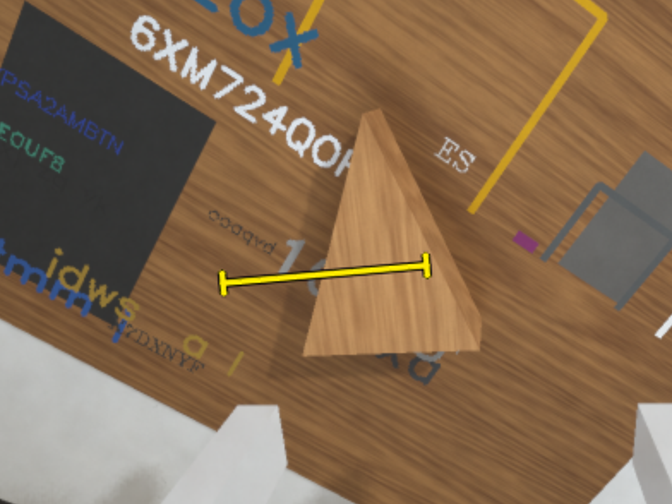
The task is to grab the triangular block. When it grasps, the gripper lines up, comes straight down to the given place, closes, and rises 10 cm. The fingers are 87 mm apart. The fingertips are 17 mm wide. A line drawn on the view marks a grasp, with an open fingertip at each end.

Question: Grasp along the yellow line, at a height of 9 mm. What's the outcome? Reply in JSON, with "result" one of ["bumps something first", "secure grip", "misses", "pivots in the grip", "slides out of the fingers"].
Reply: {"result": "bumps something first"}
